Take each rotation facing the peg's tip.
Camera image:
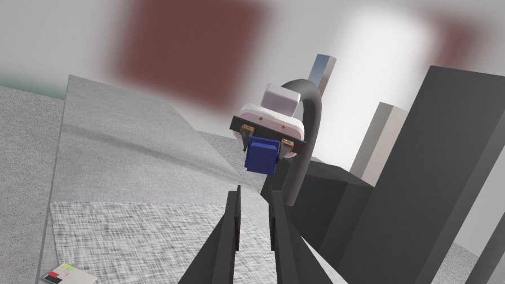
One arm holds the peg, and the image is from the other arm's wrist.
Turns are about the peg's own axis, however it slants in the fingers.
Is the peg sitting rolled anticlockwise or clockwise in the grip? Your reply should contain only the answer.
Anticlockwise
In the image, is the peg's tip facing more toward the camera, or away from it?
Toward
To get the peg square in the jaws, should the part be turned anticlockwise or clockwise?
Clockwise
